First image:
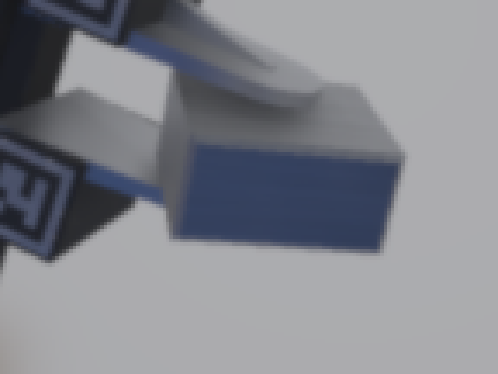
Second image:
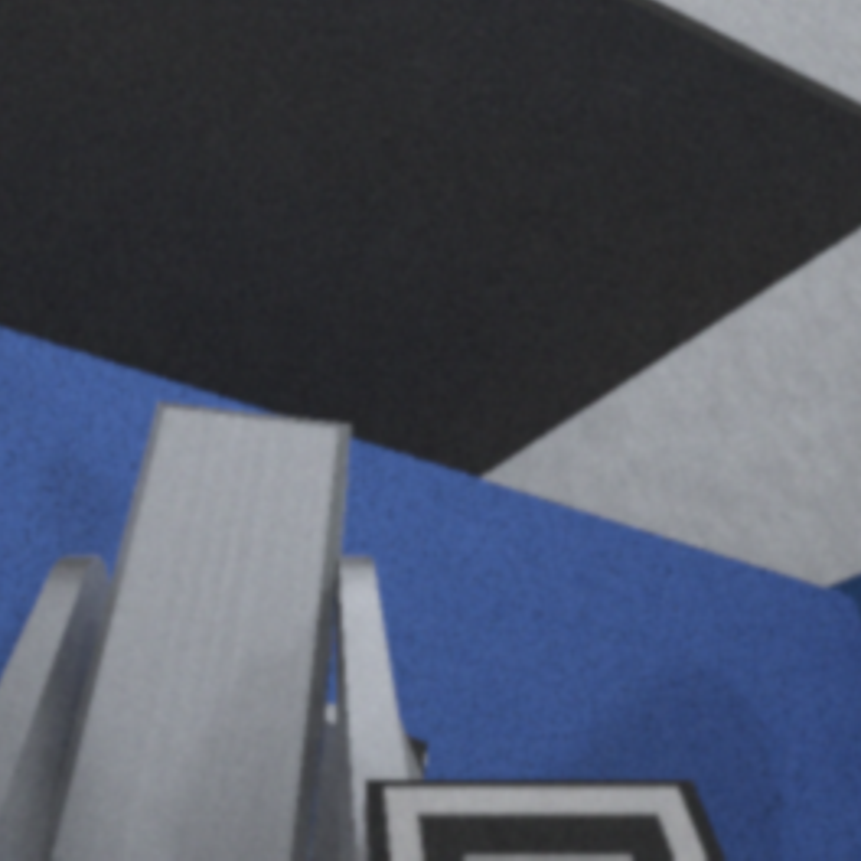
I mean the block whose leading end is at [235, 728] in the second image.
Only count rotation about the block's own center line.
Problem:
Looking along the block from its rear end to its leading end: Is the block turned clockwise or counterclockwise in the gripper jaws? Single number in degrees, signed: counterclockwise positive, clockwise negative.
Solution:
-7
